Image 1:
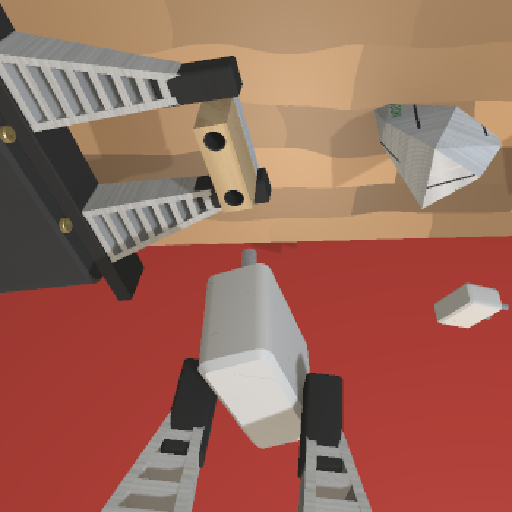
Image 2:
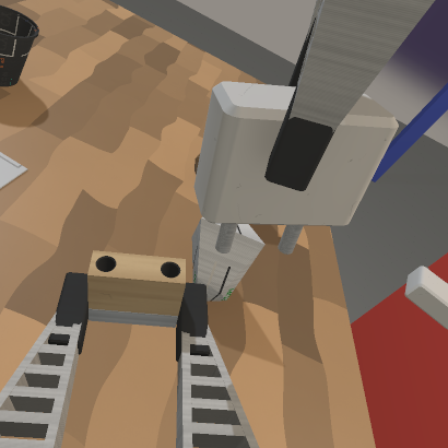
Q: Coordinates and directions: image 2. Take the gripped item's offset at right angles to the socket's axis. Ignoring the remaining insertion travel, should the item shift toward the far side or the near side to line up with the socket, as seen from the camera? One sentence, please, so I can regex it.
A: It should shift toward the near side.

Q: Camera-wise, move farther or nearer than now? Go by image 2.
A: Nearer

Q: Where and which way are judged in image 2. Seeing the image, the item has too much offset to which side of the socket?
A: The right

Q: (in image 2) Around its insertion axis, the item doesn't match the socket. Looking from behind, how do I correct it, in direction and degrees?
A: Clockwise by 6.3°

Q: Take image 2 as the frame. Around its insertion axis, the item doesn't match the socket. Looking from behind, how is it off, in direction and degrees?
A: Counter-clockwise by 6.3°

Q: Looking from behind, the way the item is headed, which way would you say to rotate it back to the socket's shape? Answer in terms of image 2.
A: Clockwise.

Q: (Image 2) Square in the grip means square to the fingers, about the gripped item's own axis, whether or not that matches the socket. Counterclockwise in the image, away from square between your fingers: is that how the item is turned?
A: Yes

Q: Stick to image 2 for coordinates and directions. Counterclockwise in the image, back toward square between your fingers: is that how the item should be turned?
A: No

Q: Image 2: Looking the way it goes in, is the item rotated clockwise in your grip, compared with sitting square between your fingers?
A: No

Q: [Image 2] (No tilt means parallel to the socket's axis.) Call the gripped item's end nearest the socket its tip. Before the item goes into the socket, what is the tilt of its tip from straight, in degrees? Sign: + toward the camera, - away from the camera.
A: +3.9°
